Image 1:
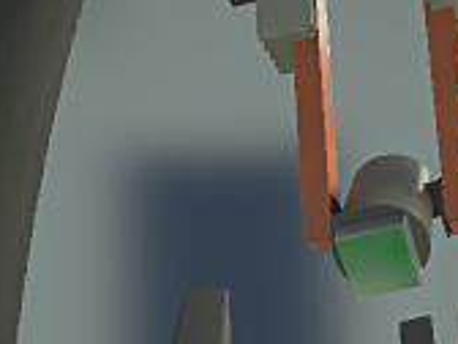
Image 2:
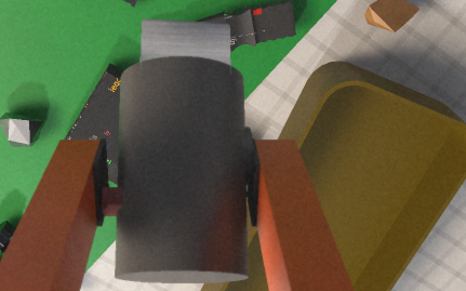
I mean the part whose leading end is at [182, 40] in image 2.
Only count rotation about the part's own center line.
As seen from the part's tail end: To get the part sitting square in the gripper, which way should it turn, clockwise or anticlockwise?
anticlockwise
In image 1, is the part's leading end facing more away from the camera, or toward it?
toward
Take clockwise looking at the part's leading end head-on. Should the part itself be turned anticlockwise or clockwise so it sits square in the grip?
clockwise
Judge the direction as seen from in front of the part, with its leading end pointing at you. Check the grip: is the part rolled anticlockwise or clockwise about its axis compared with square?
anticlockwise
